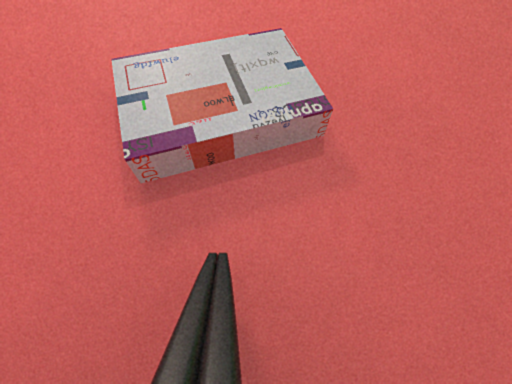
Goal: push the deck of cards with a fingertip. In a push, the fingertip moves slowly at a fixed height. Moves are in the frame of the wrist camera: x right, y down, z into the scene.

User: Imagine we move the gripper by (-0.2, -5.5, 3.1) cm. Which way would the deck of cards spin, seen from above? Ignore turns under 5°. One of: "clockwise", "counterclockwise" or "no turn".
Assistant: no turn

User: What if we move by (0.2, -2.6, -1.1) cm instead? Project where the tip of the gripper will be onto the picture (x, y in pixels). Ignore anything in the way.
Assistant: (222, 184)
